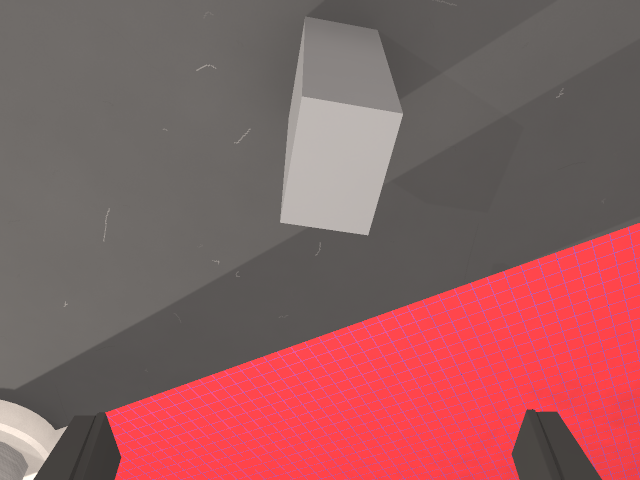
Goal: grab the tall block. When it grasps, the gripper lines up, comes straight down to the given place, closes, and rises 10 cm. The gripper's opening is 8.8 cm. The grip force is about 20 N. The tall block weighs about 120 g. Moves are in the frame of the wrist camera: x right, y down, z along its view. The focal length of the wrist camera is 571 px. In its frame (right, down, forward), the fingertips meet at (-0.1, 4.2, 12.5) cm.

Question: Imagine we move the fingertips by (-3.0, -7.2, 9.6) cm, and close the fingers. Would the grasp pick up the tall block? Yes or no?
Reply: No
